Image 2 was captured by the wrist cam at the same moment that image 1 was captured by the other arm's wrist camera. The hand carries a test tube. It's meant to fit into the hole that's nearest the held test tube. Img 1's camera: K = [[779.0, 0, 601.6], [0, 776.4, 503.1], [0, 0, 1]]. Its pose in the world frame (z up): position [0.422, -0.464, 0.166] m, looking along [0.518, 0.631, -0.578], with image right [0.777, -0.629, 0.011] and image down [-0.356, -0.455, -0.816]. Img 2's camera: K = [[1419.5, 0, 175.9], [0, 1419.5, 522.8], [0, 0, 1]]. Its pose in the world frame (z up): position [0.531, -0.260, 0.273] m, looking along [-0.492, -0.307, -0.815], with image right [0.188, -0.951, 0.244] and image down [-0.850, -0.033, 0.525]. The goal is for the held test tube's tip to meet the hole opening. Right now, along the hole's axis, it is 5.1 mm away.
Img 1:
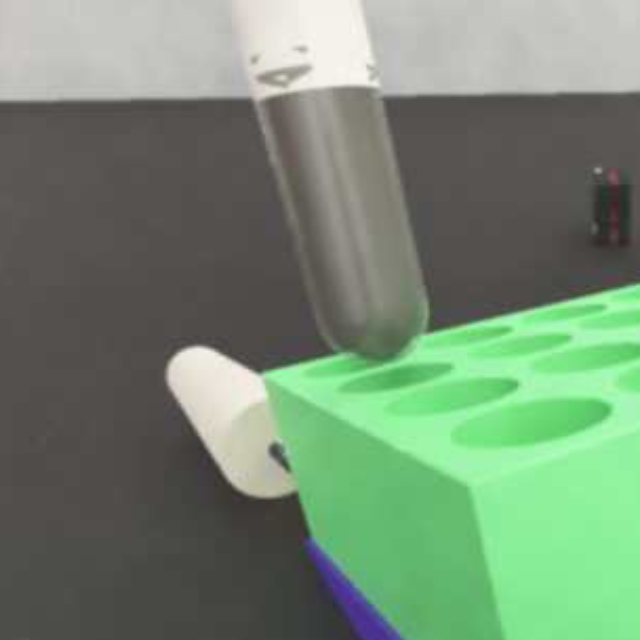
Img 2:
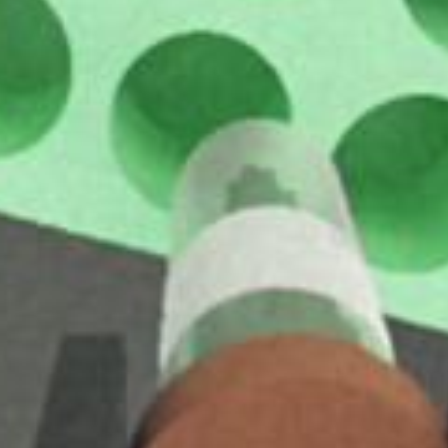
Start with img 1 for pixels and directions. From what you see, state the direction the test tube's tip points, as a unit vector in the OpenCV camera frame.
[0.15, 0.92, 0.37]

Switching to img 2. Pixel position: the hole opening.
[200, 127]

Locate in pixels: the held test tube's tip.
[255, 184]

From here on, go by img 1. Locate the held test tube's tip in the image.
[385, 362]

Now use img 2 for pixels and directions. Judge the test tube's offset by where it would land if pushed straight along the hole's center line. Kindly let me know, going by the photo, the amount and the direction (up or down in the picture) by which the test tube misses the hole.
Down, 6.3 mm

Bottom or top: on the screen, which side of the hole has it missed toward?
bottom

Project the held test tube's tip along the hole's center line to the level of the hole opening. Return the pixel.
[254, 174]

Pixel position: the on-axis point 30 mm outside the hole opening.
[199, 188]

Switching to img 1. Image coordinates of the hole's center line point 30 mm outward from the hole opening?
[360, 230]

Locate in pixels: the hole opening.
[396, 377]

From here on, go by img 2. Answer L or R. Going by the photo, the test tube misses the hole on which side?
R

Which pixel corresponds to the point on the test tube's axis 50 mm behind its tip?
[269, 316]

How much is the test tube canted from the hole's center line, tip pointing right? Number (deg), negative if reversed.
0

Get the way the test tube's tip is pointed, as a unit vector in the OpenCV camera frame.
[0.02, -0.48, 0.88]

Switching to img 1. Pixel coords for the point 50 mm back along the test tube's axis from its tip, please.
[314, 82]

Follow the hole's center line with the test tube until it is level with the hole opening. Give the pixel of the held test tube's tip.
[391, 387]

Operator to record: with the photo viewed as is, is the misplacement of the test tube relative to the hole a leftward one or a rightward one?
Leftward

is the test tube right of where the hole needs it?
no

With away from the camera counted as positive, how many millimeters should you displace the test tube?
9.5 mm
